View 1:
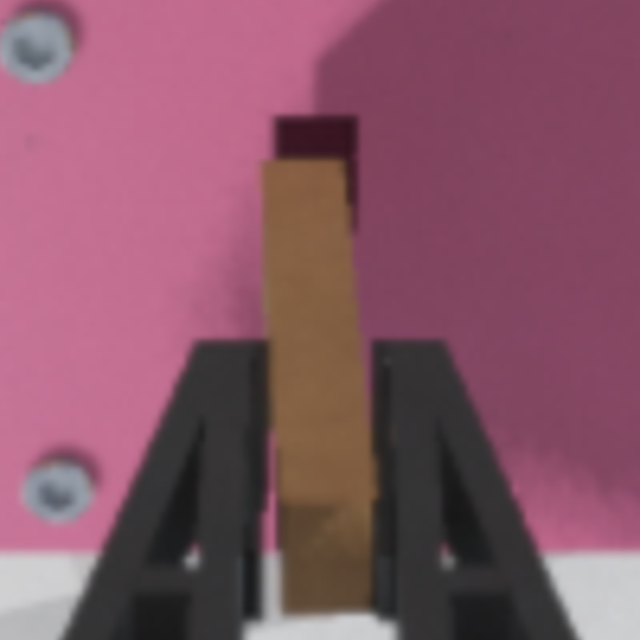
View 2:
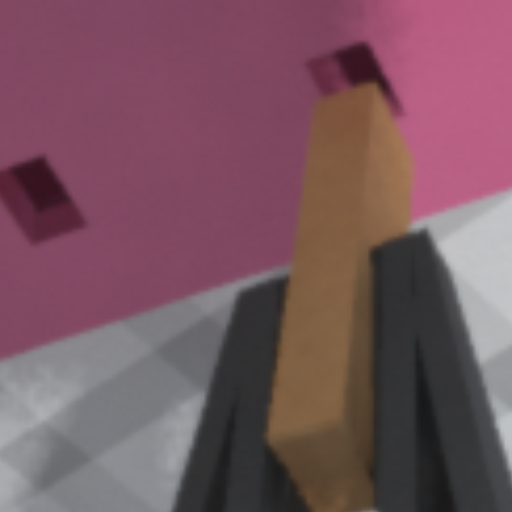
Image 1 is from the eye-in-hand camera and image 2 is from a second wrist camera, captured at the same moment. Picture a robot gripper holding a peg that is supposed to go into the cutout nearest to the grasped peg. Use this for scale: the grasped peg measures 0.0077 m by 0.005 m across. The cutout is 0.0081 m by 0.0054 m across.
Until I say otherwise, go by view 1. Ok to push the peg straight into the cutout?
Not yet. Swing the peg's tail end 3° left and 4° closer to the camera, pivoting on its leading end. Move the peg 0.8 mm right. Then slide it straight in.
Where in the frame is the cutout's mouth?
(314, 173)
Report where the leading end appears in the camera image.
(301, 213)
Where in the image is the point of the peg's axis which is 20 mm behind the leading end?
(315, 390)
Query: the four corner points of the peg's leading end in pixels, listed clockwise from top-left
(260, 158), (342, 157), (341, 266), (261, 268)
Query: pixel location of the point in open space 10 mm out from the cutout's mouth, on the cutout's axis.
(314, 244)
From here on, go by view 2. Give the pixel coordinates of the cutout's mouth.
(355, 89)
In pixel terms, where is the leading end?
(365, 127)
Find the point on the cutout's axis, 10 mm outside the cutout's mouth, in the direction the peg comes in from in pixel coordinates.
(356, 170)
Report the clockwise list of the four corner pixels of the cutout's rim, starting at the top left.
(303, 62), (366, 39), (407, 115), (344, 137)
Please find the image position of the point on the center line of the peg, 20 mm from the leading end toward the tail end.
(347, 299)
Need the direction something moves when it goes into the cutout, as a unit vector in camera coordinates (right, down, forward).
[0.00, -0.47, 0.88]
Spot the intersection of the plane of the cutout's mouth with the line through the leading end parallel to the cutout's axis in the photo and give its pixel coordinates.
(364, 84)
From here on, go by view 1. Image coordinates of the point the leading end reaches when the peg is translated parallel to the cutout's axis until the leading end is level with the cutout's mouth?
(301, 175)
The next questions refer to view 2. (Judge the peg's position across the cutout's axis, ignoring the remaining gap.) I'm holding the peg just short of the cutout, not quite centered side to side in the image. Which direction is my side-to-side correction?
Leftward.
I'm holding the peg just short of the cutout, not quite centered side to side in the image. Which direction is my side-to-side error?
Rightward.
